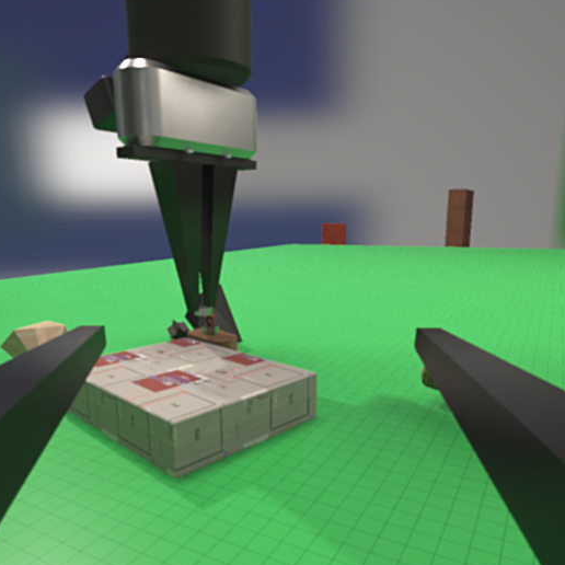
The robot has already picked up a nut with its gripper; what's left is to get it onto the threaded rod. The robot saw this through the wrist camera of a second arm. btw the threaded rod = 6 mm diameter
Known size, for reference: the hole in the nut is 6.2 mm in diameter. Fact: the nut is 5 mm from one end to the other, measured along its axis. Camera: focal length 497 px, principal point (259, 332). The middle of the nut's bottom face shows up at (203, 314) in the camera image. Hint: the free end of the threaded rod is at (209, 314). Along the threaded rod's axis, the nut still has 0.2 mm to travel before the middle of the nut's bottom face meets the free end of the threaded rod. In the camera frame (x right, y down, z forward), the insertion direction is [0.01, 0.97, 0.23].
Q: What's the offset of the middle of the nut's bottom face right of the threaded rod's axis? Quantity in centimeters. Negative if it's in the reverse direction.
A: -0.4
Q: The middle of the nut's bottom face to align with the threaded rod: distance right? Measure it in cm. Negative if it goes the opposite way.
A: +0.4
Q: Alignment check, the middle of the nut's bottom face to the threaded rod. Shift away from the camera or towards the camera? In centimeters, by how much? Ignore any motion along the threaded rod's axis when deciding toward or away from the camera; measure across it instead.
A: Hard to tell from this view: probably between 1.2 cm towards and 0.4 cm away. I'd look again from closer, or from another side.
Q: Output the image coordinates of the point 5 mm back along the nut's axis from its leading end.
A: (203, 307)
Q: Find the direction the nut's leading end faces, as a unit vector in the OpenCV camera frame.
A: [0.01, 0.97, 0.23]
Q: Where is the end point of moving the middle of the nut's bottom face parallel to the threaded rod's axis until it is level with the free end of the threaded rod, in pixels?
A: (203, 315)
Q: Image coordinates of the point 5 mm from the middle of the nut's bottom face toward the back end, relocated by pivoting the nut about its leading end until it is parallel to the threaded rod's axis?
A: (203, 307)
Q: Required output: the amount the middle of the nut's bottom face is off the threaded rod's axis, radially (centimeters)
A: 0.4 cm
